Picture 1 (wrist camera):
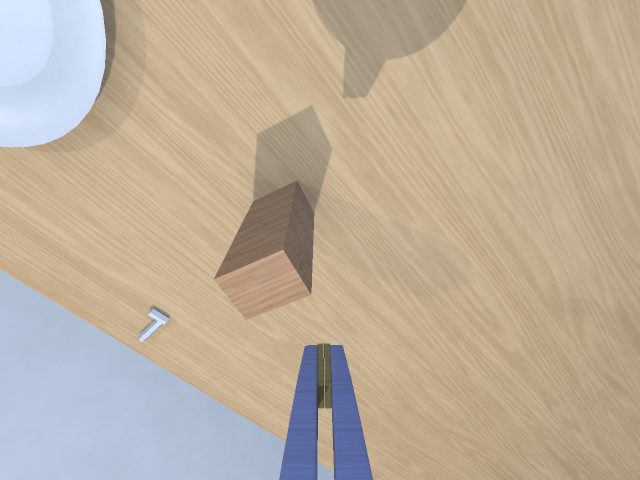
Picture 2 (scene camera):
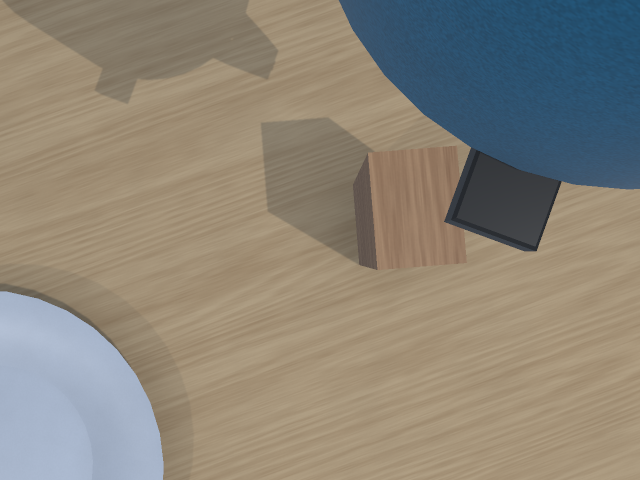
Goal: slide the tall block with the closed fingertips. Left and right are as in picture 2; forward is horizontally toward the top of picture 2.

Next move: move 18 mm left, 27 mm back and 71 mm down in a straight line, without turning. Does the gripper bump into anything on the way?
Yes
